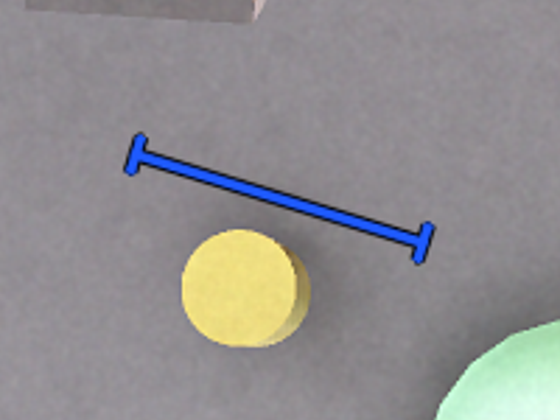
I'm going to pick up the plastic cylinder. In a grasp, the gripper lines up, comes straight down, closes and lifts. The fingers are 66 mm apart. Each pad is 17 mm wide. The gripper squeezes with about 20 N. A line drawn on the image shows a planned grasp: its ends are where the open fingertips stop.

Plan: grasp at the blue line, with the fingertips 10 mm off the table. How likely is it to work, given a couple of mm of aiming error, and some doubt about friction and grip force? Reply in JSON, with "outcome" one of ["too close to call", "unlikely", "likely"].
{"outcome": "unlikely"}
